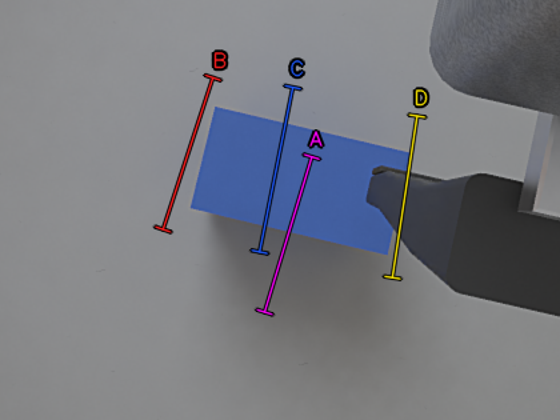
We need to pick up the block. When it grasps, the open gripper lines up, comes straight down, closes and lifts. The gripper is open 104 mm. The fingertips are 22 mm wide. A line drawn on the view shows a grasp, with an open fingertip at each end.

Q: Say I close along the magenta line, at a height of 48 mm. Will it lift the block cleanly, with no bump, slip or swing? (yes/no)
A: no
